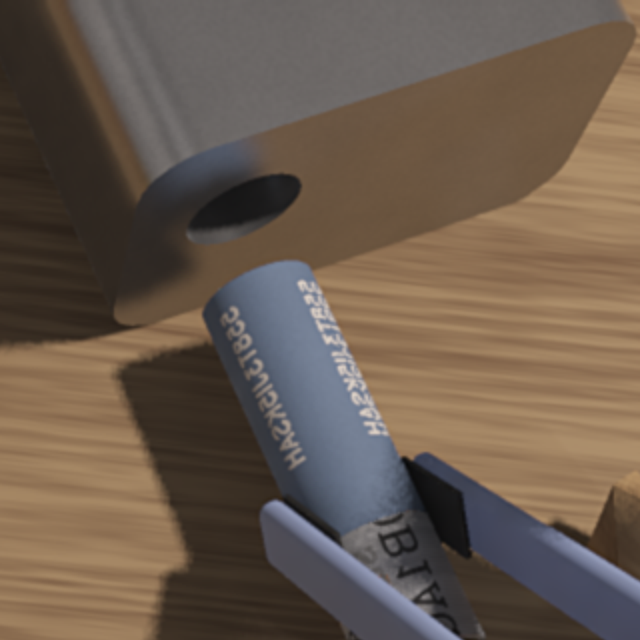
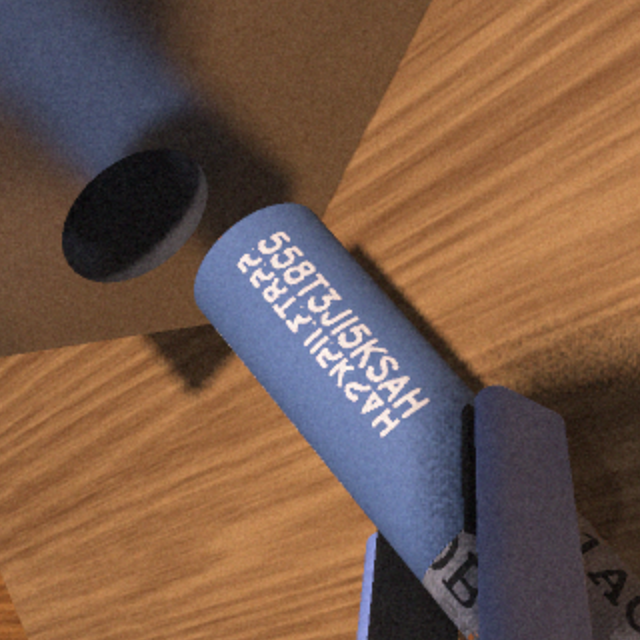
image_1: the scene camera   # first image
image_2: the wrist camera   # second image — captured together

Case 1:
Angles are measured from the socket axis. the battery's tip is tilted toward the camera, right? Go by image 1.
no

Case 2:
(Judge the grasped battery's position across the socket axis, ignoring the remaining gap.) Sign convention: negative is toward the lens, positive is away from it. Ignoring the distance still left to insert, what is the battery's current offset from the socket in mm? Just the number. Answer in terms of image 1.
10.8

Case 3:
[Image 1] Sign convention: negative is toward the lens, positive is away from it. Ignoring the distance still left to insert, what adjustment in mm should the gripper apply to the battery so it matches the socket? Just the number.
-10.8
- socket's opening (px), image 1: (244, 209)
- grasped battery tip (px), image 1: (255, 292)
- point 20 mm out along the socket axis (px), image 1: (297, 321)
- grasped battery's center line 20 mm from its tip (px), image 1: (306, 401)
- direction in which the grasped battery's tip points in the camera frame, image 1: [-0.34, -0.87, 0.35]
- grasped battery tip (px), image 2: (257, 261)
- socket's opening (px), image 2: (138, 218)
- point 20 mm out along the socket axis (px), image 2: (242, 337)
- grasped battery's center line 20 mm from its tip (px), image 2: (355, 377)
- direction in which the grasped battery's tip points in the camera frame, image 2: [-0.63, -0.74, 0.24]
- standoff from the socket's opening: 8.7 mm
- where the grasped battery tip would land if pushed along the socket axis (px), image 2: (215, 215)
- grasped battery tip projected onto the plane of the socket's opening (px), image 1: (233, 245)

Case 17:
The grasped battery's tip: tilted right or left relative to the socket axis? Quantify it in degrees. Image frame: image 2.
2° right
